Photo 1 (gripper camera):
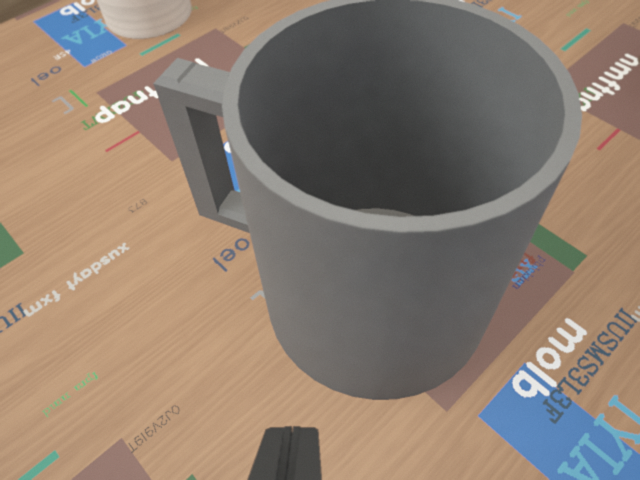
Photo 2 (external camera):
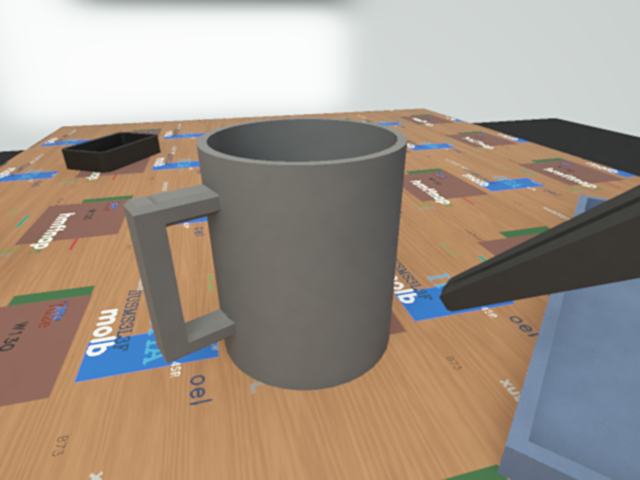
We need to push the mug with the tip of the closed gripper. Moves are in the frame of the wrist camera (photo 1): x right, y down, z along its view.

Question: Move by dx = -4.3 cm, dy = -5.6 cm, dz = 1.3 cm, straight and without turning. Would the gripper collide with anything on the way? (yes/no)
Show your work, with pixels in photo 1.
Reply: Path of the gripper's tip: (292, 436) to (115, 182)
Height above the table: 5.5 cm to 7.8 cm
Nothing is in the way.
Answer: no

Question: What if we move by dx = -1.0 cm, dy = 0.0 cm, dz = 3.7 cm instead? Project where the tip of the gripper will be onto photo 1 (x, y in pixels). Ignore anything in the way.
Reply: (263, 389)

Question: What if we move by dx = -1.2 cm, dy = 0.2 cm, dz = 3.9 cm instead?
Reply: (258, 395)
